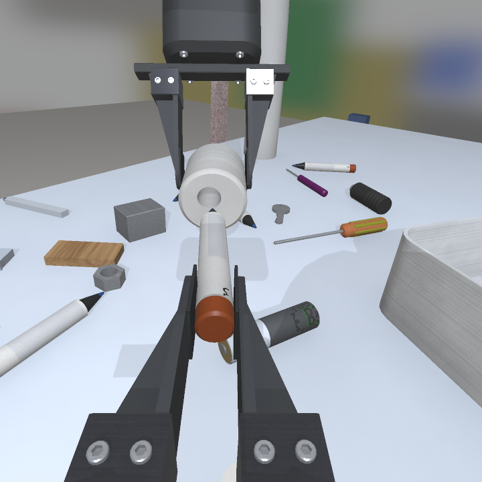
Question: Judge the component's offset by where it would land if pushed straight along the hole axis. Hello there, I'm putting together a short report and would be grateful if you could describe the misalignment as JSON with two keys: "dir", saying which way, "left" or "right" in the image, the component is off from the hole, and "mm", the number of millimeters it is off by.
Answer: {"dir": "right", "mm": 2.6}
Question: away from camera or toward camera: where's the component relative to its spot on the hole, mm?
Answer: away from camera, 2.9 mm
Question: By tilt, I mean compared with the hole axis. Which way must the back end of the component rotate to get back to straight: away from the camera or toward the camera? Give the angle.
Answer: Away from the camera, 5.8°
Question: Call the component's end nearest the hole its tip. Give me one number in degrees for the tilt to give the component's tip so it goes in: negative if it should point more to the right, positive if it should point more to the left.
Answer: -2.5°
